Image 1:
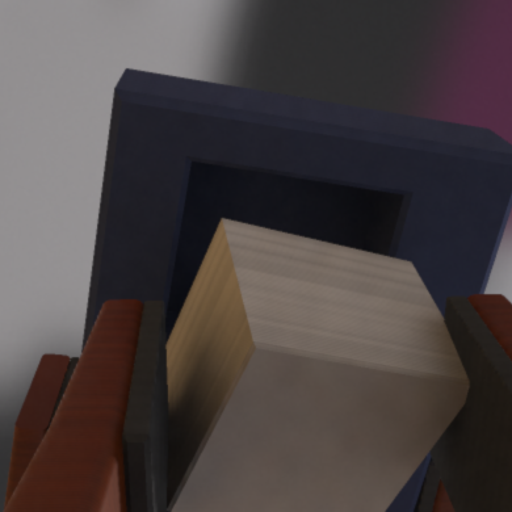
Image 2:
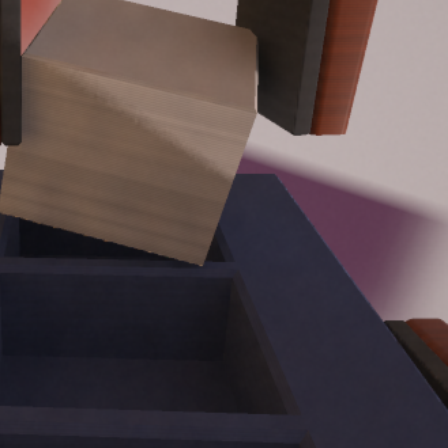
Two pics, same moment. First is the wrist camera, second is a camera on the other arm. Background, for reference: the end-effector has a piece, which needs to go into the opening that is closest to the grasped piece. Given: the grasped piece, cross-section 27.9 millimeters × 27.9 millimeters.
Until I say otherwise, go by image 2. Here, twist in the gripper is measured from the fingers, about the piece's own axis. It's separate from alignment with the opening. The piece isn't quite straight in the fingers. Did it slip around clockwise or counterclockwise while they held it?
It slipped around clockwise, 21 degrees.
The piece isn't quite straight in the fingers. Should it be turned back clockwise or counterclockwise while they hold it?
It should be turned back counterclockwise, 21 degrees.
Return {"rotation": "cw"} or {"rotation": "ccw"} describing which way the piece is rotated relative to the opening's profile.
{"rotation": "cw"}
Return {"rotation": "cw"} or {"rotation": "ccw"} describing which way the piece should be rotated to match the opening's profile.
{"rotation": "ccw"}
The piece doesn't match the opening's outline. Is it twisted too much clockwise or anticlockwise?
clockwise
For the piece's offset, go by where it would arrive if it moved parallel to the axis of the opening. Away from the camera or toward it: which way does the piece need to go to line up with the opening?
away
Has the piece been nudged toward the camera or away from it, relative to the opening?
Toward it
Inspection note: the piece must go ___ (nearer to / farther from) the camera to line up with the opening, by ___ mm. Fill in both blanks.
Farther from, 3.4 mm
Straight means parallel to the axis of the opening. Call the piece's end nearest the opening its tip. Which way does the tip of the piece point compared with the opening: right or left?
Left
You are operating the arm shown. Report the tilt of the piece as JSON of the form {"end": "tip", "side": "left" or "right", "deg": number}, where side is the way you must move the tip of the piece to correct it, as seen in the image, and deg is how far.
{"end": "tip", "side": "right", "deg": 10}
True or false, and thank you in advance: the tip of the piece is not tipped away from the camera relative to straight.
False
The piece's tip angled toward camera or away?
away
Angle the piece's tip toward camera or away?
toward
